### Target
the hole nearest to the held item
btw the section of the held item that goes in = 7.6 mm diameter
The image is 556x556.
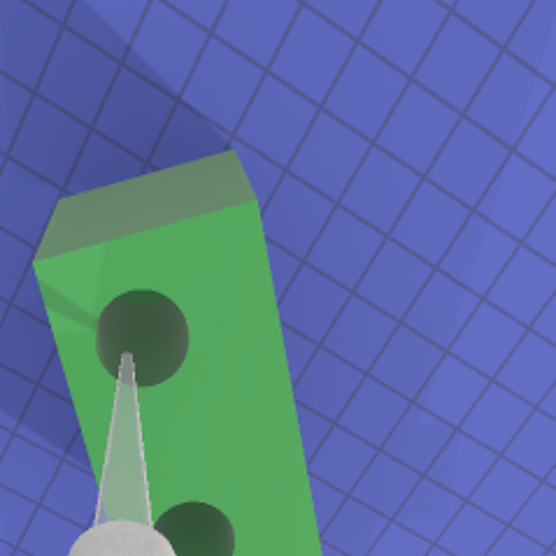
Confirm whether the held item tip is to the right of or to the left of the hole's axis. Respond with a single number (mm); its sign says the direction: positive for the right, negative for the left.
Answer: -2.1
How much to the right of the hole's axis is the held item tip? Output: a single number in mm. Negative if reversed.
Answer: -2.1
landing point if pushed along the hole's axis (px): [127, 348]
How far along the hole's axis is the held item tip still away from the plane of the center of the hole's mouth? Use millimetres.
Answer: Unclear from nearly end-on: roughly 0 to 17 mm. A side view would help.
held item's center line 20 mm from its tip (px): [125, 424]
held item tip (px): [127, 356]
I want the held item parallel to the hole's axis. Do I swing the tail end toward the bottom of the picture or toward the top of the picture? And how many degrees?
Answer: 9° up
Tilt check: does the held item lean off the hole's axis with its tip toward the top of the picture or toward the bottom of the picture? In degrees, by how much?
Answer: 9° up
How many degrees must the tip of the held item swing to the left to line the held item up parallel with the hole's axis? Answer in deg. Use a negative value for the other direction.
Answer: 0
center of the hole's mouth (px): [141, 339]
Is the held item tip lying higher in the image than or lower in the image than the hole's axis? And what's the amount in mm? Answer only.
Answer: 1.4 mm lower
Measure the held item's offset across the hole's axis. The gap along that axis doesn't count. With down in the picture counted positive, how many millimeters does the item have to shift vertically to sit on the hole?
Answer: -1.4 mm
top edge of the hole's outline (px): [141, 289]
